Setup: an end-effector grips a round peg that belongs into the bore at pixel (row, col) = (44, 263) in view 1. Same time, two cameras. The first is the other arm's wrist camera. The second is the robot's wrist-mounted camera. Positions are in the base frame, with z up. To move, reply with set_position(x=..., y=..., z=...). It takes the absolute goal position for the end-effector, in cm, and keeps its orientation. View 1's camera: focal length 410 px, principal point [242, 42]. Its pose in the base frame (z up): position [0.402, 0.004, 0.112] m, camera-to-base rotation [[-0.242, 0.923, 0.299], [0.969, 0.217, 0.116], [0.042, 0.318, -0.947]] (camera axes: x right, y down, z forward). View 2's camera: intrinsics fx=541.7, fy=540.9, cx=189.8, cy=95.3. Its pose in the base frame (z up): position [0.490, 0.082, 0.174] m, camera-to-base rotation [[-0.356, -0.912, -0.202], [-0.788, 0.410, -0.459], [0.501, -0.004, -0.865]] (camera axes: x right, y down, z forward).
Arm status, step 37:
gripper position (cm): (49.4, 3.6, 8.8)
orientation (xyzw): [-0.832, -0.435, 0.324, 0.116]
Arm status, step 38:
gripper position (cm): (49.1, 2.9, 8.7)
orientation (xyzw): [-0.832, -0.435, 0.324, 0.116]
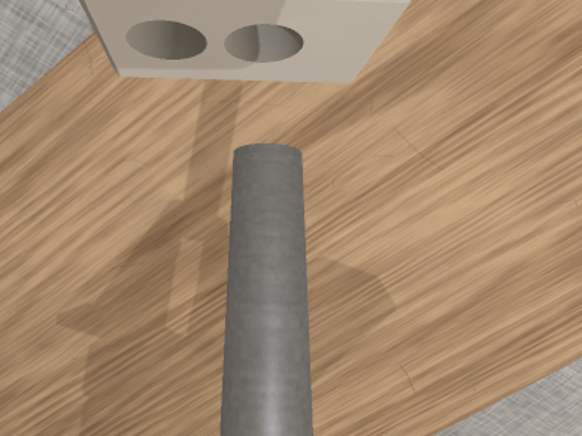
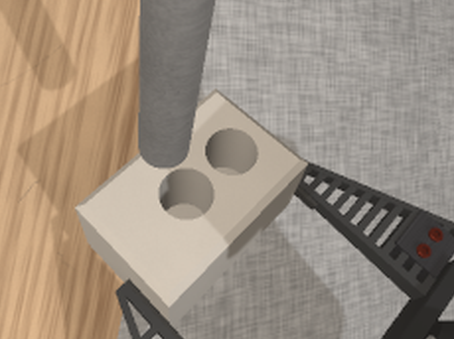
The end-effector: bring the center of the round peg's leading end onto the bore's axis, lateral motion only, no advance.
set_position(x=48.5, y=2.6, z=9.3)

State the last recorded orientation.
[-0.832, -0.435, 0.324, 0.116]

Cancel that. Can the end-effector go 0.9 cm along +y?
set_position(x=49.1, y=3.8, z=8.7)
